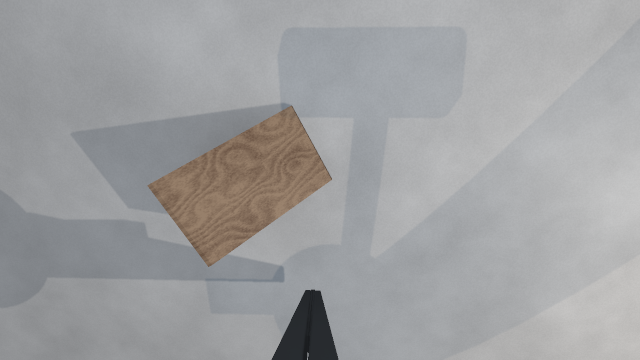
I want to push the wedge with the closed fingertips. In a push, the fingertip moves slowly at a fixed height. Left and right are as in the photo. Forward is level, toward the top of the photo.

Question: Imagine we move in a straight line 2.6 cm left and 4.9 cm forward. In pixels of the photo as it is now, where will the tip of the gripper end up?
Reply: [258, 213]

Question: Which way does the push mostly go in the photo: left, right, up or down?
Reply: up

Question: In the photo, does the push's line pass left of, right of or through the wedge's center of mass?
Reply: Through it

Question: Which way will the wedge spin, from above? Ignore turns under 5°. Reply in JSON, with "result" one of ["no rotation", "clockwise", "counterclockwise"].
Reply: {"result": "no rotation"}
